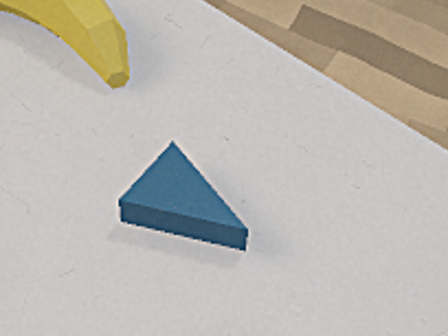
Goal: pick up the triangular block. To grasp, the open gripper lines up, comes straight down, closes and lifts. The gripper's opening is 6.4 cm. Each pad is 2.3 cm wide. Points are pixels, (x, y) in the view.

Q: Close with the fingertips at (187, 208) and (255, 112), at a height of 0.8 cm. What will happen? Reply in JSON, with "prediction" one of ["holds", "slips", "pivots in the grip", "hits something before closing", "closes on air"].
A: {"prediction": "hits something before closing"}
